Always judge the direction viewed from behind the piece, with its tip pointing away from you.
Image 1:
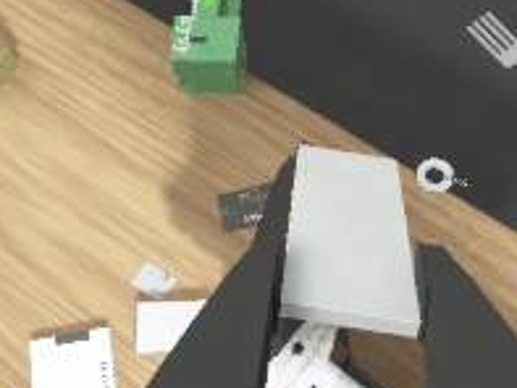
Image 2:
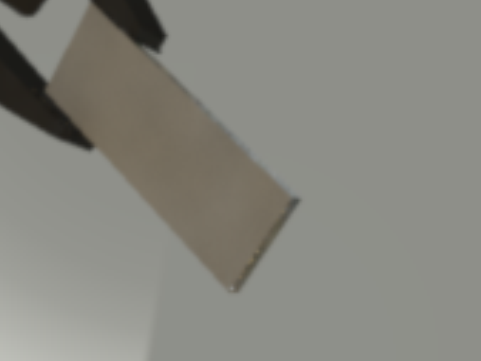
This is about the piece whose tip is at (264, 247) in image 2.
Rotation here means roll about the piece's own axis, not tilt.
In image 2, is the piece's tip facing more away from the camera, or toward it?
toward
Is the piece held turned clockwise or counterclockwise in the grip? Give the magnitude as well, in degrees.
clockwise, 7°
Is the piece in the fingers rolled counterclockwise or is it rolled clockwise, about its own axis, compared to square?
clockwise
